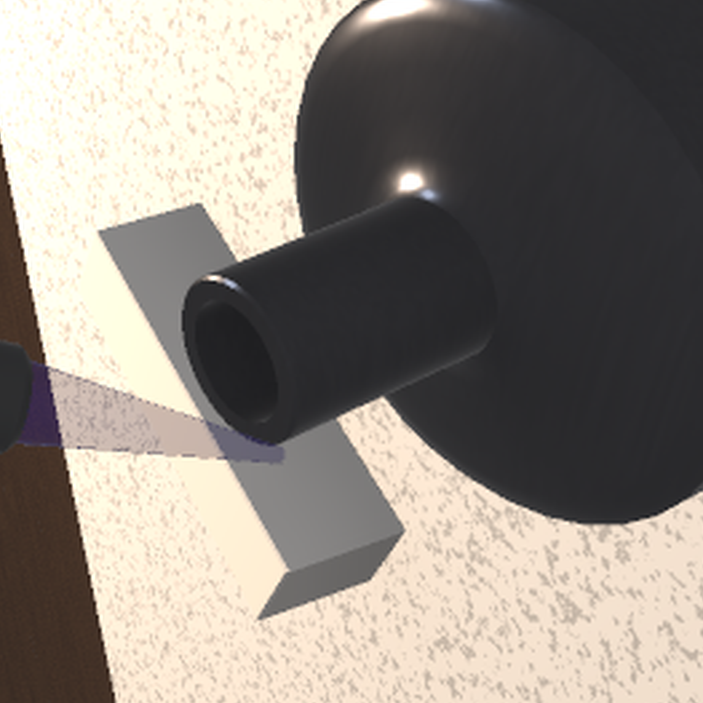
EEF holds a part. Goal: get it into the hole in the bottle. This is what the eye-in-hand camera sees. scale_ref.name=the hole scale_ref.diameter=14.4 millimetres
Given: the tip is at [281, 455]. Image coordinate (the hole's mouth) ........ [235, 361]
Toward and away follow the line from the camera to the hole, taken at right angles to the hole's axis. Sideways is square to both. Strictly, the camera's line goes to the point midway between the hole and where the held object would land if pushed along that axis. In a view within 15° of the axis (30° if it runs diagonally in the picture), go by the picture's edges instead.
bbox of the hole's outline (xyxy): [194, 300, 277, 422]
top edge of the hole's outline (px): [206, 303]
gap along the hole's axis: 0.6 cm
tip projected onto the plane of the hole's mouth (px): [326, 434]
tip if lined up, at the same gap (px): [191, 380]

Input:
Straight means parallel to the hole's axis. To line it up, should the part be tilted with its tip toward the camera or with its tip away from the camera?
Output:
Tilt it 5° with its tip away from the camera.

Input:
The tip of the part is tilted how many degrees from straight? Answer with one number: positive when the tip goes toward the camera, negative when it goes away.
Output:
+5°

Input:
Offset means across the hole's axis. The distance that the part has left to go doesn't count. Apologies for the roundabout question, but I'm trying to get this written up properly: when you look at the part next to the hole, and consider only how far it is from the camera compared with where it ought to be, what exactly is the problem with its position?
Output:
It's too close to the camera

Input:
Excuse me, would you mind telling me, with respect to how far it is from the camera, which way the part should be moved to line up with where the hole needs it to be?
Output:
Farther from the camera

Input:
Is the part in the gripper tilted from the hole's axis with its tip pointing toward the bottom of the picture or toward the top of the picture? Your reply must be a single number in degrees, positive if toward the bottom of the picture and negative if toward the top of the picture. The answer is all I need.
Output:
33

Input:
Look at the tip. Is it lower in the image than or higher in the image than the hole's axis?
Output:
lower

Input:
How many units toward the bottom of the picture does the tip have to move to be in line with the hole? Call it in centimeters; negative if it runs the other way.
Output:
-1.1
